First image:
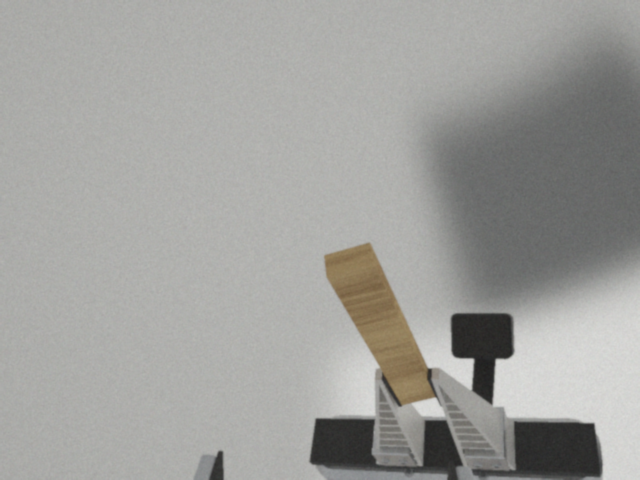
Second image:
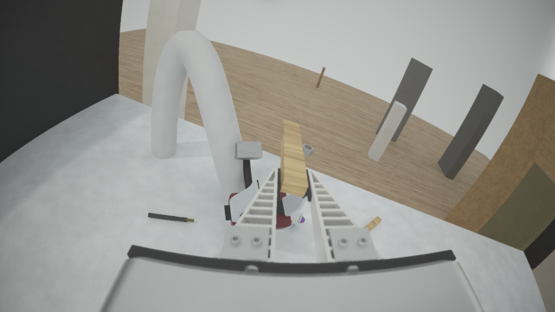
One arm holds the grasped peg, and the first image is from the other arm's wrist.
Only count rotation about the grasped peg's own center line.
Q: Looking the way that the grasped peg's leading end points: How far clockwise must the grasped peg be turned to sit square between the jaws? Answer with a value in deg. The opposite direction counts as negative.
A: -14
